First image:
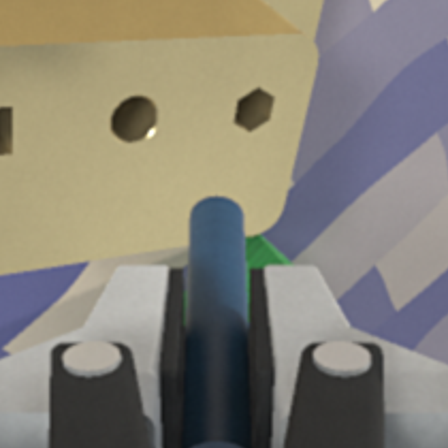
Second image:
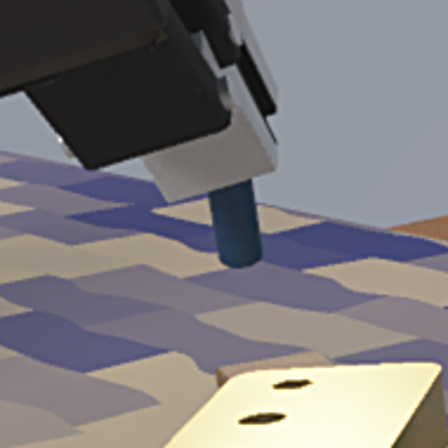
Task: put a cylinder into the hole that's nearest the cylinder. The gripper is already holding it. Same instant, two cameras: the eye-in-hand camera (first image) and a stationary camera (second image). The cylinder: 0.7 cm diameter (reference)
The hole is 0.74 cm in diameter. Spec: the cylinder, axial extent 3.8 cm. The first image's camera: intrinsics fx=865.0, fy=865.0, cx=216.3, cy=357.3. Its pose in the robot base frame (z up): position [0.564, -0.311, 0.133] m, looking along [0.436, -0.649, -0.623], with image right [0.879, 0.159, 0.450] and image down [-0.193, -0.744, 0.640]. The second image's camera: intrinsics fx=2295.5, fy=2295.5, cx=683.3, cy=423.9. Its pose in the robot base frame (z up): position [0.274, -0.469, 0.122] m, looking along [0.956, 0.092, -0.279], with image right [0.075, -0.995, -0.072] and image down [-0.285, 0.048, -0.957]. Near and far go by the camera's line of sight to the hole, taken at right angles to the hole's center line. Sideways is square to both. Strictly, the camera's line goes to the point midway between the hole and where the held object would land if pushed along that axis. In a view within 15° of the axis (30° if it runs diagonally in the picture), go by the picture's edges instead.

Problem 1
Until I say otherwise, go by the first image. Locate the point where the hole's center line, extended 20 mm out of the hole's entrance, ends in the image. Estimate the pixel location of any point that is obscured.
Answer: [194, 191]
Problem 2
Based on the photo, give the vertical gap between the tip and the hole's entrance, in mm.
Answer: 26.5
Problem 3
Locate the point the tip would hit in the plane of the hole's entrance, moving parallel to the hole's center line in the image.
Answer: [134, 120]
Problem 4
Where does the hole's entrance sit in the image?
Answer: [134, 120]
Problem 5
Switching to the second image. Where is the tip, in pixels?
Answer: [241, 254]
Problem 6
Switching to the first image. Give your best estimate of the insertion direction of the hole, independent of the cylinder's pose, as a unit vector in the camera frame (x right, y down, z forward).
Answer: [-0.45, -0.64, 0.62]
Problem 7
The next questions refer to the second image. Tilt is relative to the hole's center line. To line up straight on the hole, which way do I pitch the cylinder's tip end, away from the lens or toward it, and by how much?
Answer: Toward the lens, 27°
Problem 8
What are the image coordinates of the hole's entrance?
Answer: [262, 418]
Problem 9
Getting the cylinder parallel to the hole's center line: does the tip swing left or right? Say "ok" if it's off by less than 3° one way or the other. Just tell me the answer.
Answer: ok
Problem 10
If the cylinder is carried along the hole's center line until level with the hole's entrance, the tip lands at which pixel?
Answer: [262, 418]
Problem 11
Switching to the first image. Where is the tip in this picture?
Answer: [216, 218]
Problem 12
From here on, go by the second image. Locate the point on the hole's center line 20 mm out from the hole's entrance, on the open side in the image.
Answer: [246, 295]
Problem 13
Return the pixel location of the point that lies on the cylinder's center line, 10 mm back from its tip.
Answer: [232, 202]
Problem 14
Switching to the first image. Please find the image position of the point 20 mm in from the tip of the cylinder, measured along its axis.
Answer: [216, 329]
